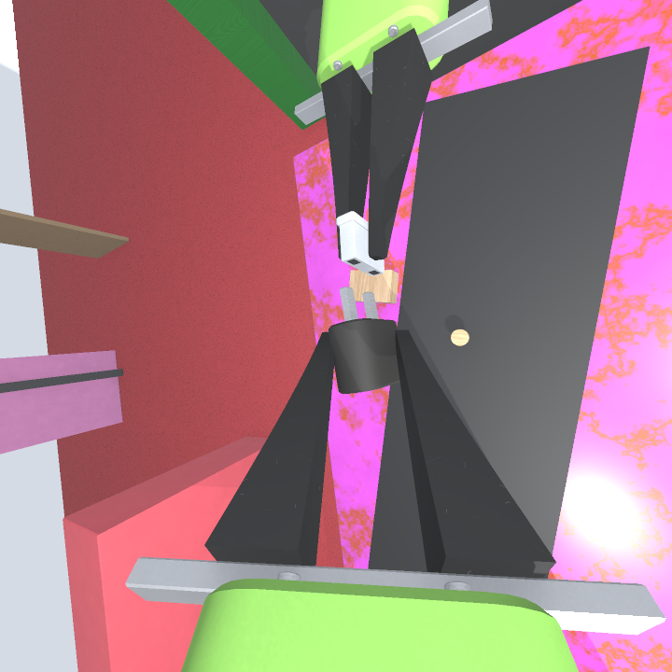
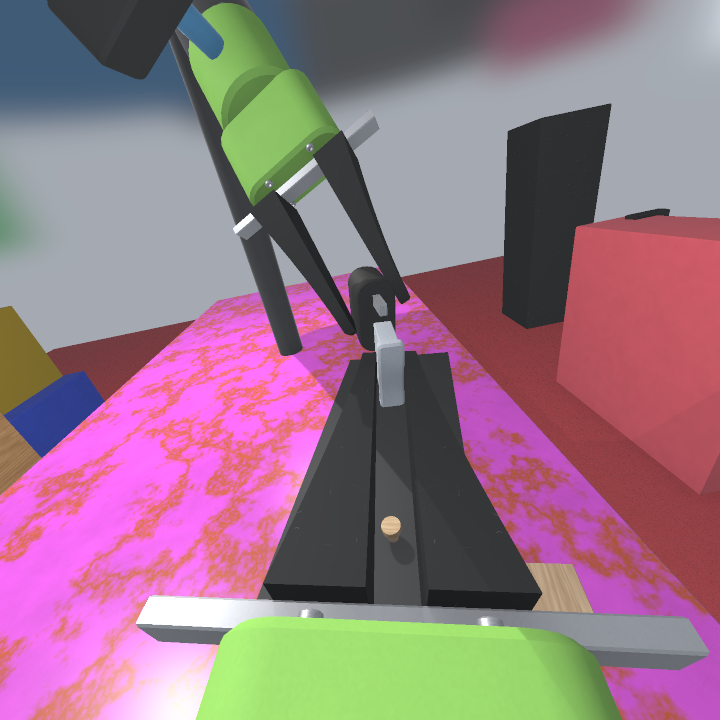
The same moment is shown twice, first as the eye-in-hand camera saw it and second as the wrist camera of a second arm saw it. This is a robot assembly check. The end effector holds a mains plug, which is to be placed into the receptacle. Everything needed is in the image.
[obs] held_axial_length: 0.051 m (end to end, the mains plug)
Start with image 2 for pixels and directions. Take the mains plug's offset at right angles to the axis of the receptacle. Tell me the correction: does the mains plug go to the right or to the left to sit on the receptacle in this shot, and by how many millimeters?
To the left, 3.7 millimeters
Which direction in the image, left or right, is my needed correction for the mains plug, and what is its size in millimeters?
Left, 3.7 mm
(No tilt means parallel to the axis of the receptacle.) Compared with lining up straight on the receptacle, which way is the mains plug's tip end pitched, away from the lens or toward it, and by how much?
Toward the lens, 4°
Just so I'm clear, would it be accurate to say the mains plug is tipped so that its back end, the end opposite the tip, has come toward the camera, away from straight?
No
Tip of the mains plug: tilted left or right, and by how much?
Right by 6°
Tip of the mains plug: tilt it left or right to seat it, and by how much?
Left by 6°
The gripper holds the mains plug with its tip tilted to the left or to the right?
The tip is tilted to the right.
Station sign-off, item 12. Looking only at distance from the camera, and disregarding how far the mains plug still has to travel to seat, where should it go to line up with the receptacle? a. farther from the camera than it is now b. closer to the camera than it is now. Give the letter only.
a
